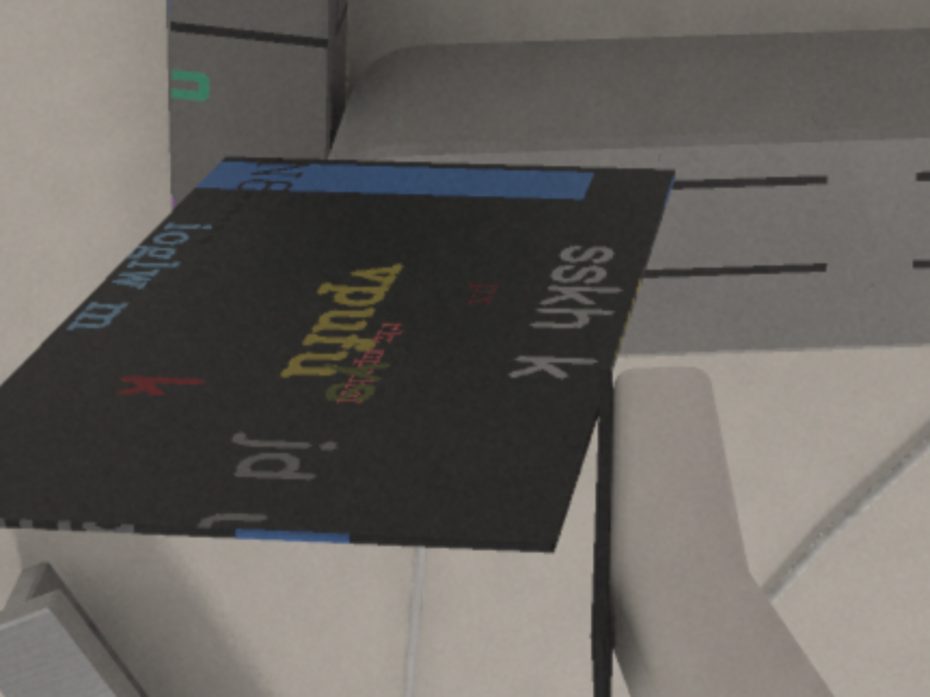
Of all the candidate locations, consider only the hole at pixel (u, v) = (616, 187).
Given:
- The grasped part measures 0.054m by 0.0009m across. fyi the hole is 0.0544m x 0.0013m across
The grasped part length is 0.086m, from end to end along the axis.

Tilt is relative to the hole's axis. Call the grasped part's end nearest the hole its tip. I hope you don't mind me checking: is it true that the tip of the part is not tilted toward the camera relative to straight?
Yes
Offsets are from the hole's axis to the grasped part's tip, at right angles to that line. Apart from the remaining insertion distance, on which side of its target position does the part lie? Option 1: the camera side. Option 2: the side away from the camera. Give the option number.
1
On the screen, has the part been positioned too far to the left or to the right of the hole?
It has been positioned too far to the left.
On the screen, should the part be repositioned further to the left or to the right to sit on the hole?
It should be repositioned further to the right.
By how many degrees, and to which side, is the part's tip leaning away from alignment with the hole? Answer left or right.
8 degrees, right
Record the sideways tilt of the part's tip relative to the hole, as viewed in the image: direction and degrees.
Right, 8°
